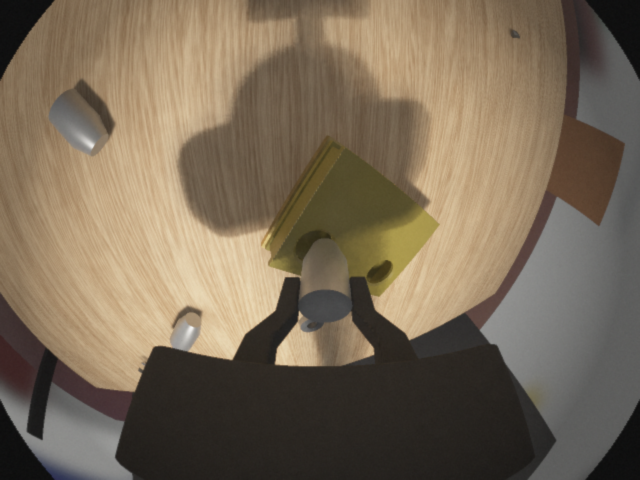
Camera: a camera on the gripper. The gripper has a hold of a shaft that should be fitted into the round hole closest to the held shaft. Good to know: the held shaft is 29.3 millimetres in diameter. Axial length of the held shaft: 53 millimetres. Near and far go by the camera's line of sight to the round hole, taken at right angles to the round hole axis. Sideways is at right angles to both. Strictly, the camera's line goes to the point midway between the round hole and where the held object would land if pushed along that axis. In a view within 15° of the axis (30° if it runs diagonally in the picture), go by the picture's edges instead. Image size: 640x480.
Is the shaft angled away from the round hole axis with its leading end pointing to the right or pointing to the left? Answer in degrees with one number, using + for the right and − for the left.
16.7
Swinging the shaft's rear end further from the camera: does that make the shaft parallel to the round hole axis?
Yes
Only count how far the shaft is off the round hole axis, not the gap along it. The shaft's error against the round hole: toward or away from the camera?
Toward
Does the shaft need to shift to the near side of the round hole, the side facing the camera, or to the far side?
far
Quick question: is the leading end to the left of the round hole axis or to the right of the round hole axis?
Right
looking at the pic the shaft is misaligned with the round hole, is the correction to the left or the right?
to the left
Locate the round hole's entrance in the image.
x=315, y=248
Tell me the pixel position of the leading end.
x=324, y=249
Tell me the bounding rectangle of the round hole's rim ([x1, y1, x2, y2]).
[296, 231, 334, 264]
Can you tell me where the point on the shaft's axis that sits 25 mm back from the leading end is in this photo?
x=324, y=273
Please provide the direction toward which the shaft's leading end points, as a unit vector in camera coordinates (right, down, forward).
[0.01, -0.57, 0.82]
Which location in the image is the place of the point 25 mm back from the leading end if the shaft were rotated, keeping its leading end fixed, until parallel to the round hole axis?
x=337, y=271
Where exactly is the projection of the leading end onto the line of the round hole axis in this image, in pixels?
x=318, y=256
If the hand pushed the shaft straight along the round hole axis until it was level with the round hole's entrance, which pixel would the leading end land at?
x=320, y=242
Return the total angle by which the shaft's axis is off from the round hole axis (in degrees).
18.2°
